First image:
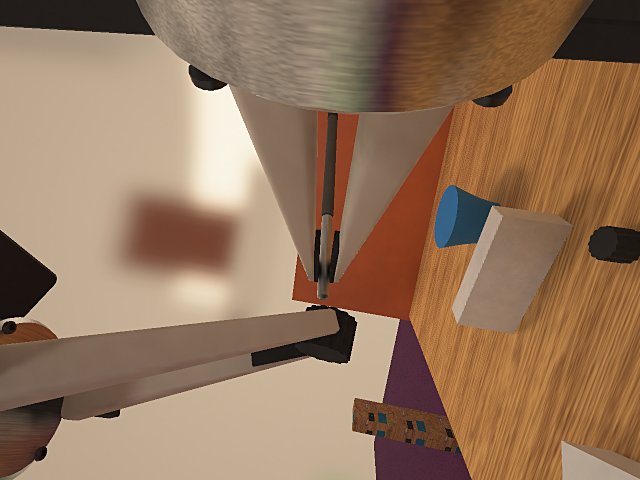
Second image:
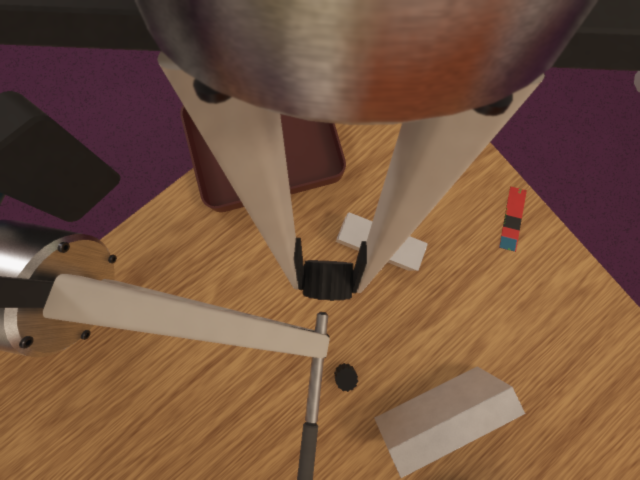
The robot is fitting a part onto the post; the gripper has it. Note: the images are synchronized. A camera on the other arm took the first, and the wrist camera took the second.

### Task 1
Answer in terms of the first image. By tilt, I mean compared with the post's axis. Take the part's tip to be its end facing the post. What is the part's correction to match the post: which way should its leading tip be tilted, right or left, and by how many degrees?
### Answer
Left, 12 degrees
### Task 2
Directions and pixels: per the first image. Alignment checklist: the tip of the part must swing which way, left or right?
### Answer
left
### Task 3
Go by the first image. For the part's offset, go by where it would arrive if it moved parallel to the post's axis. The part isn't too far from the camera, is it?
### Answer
Yes, it is.
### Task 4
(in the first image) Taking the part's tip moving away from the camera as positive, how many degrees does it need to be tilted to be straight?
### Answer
-4°
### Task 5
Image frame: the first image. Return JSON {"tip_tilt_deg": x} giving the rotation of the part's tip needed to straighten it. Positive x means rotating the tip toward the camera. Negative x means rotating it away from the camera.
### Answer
{"tip_tilt_deg": 4}
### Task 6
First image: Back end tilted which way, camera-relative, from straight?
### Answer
Toward the camera.
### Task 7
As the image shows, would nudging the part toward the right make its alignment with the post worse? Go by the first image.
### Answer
Yes
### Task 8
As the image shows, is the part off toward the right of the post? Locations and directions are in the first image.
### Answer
Yes
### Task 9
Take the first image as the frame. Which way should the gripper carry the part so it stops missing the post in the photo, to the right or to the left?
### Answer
It should carry it to the left.
